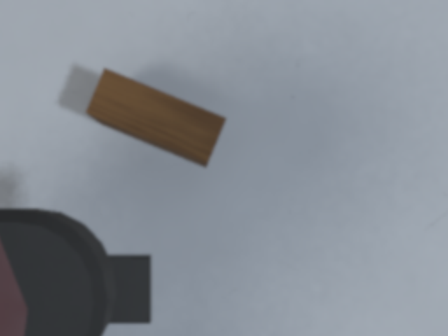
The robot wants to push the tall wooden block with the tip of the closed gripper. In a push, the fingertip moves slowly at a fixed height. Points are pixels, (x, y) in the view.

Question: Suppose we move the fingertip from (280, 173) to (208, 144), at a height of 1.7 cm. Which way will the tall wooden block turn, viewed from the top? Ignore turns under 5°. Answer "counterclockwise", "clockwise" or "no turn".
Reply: no turn
